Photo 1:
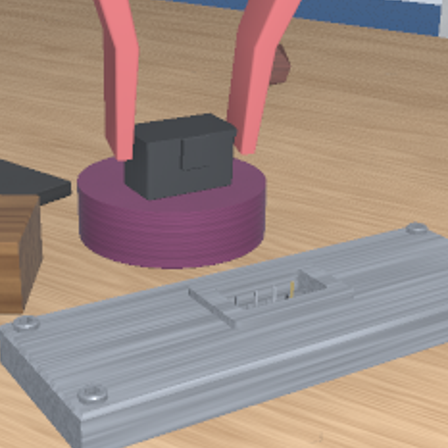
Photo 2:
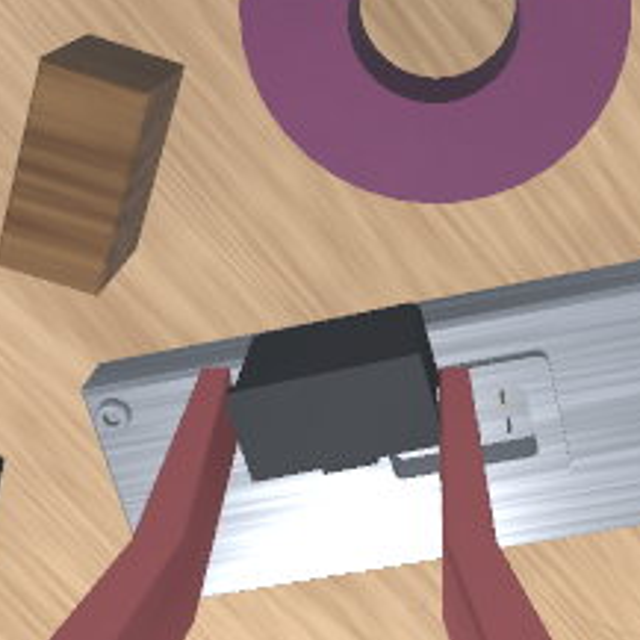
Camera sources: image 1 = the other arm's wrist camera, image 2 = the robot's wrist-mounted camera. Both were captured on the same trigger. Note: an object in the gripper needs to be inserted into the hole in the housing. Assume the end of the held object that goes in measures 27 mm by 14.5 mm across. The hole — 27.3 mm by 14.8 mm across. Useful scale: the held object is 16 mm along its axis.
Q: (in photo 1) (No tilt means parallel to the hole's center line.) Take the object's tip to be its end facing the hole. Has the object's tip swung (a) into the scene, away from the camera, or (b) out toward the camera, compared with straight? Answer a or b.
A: a
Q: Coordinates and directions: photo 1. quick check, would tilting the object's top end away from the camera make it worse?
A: no
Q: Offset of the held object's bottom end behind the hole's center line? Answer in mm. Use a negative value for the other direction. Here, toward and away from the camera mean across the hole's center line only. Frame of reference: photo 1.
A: 20
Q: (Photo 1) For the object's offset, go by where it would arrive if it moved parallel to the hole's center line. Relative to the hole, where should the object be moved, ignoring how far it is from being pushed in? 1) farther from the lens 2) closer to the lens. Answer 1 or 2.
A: 2
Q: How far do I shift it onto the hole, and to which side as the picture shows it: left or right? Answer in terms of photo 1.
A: 26 mm to the right
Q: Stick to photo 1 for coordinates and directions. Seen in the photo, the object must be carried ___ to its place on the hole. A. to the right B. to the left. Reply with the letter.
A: A
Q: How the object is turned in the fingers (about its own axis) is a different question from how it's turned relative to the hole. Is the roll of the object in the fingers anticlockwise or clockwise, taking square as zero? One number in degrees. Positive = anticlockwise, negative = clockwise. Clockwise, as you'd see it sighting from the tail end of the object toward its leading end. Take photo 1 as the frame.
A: 14
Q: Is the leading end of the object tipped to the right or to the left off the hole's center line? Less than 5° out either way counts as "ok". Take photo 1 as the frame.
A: ok
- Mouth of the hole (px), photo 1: (271, 288)
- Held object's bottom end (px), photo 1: (178, 184)
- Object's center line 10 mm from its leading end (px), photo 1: (179, 149)
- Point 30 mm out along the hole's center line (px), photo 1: (276, 181)
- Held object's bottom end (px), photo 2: (345, 357)
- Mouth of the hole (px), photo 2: (458, 433)
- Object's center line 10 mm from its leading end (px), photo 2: (338, 394)
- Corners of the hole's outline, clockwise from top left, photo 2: (377, 411), (523, 385), (539, 455), (395, 480)
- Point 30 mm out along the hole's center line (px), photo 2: (457, 544)
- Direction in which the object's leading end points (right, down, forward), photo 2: [0.02, -0.30, 0.95]
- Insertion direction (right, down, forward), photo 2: [0.04, -0.27, 0.96]
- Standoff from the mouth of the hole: 22 mm
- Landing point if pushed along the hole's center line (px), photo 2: (359, 296)
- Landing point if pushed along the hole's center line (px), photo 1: (178, 256)
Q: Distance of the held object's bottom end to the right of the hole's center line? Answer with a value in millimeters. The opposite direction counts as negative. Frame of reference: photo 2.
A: -20
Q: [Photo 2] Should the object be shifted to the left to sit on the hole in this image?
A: No
